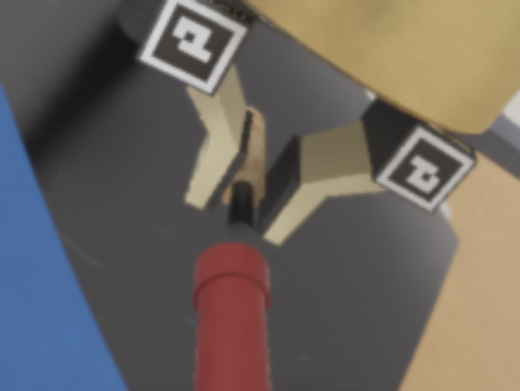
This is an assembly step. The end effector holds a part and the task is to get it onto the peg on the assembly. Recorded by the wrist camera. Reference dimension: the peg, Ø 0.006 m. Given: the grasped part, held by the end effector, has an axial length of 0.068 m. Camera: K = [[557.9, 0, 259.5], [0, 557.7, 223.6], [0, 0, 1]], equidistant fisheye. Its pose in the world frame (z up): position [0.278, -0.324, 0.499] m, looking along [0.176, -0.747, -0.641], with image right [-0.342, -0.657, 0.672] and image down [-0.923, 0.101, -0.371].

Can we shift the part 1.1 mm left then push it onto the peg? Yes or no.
No. That move goes the wrong way. Swing the part's back end 3° left and 4° toward the camera, pivoting on its leading end. Shift the part 1.1 mm right. Then slide it straight on.

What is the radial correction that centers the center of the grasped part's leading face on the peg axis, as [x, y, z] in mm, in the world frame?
[-0.3, -0.7, 0.8]

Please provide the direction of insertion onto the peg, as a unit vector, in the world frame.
[0.63, -0.69, -0.35]

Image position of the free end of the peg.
[239, 234]

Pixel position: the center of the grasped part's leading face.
[231, 270]

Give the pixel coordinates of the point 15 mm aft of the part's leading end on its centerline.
[231, 326]

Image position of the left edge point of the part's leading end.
[195, 269]

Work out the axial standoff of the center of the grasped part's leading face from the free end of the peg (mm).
13.0 mm

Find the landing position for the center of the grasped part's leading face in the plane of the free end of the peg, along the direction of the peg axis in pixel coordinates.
[234, 234]

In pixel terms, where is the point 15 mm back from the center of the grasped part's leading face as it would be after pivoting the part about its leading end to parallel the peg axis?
[227, 321]
